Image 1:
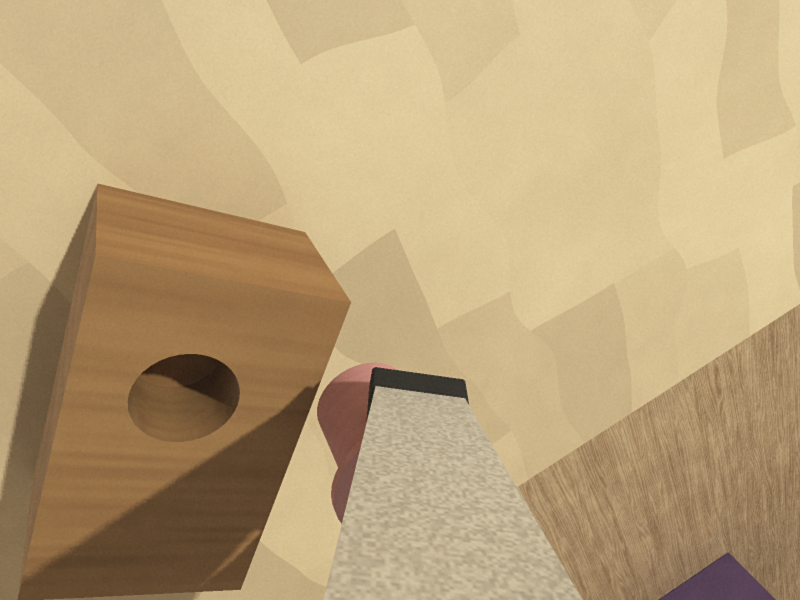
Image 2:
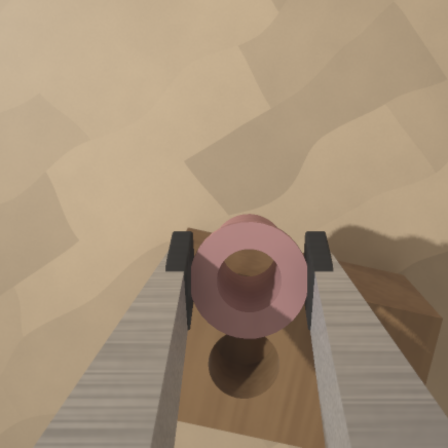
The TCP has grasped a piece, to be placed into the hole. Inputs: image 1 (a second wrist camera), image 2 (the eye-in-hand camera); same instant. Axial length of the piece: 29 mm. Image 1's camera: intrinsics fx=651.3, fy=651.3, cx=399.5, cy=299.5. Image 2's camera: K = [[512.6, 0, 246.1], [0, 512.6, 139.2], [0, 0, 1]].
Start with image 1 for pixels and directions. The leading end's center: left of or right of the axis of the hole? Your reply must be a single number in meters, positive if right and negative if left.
0.0395

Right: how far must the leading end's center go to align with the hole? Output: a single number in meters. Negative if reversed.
-0.0395

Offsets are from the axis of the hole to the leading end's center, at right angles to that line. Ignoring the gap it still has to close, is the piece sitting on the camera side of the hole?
No

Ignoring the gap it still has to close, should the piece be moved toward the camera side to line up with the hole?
Yes

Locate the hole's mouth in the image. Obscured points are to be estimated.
(185, 399)

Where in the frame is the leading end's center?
(363, 403)

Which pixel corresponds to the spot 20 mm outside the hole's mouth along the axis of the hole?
(195, 455)

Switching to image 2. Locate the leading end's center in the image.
(248, 250)

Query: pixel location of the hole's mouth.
(243, 364)

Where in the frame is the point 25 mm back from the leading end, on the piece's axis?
(249, 275)

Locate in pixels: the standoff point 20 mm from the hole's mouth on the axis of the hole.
(243, 397)

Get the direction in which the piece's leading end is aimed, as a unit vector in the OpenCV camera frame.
[0.00, -0.08, 1.00]

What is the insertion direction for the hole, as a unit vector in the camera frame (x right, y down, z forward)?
[0.00, -0.08, 1.00]

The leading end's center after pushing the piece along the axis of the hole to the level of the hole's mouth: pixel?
(248, 245)

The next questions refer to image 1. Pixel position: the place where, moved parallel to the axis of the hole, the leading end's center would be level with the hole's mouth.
(356, 390)
